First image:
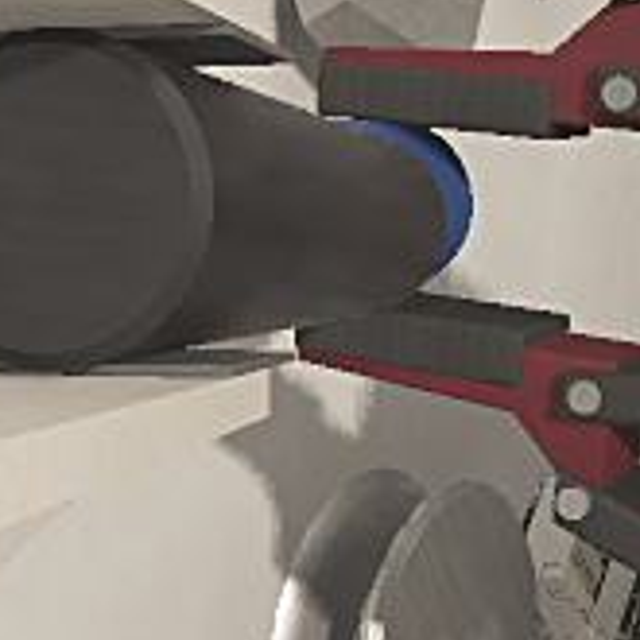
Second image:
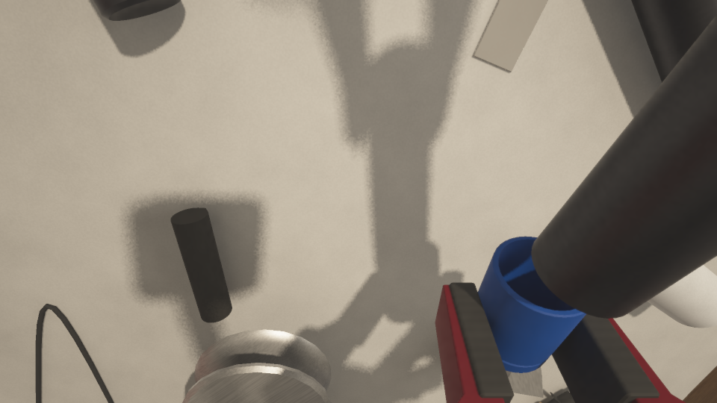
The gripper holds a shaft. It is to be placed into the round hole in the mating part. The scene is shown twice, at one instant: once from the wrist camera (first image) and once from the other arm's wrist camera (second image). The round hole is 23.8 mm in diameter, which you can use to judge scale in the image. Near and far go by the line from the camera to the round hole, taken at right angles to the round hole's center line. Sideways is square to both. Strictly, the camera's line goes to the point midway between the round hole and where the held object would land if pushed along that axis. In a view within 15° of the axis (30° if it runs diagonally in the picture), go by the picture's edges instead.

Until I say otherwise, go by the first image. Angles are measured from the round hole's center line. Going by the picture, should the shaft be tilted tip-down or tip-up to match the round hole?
tip-up

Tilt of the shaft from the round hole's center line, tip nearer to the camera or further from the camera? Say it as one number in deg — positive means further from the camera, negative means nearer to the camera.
7

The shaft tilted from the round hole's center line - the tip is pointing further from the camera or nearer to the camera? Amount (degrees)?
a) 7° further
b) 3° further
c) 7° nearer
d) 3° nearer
a

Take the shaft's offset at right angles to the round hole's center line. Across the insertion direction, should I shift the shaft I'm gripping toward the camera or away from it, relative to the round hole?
I should shift it away from the camera.

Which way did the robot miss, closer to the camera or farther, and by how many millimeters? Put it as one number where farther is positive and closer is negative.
-8.3 mm

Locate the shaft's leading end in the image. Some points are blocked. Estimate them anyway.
(358, 225)

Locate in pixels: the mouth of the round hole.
(322, 219)

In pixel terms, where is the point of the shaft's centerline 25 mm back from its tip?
(318, 221)

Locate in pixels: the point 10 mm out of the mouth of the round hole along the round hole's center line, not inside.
(299, 225)

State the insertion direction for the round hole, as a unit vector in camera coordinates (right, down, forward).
[0.35, -0.09, 0.93]

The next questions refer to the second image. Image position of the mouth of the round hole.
(543, 271)

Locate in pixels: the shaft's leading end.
(579, 272)

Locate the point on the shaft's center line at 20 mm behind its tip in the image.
(638, 218)

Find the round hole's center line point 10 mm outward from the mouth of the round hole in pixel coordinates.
(557, 248)

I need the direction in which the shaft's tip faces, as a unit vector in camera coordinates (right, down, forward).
[-0.10, 0.68, 0.73]

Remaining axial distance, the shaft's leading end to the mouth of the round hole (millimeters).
11.1 mm

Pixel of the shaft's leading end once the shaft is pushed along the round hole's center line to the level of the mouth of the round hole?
(560, 298)

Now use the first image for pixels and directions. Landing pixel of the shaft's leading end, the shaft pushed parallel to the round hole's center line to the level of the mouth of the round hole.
(381, 218)

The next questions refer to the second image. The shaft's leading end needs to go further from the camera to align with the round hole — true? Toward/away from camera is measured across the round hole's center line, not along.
Yes

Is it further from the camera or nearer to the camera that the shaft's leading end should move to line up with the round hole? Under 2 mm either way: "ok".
Further
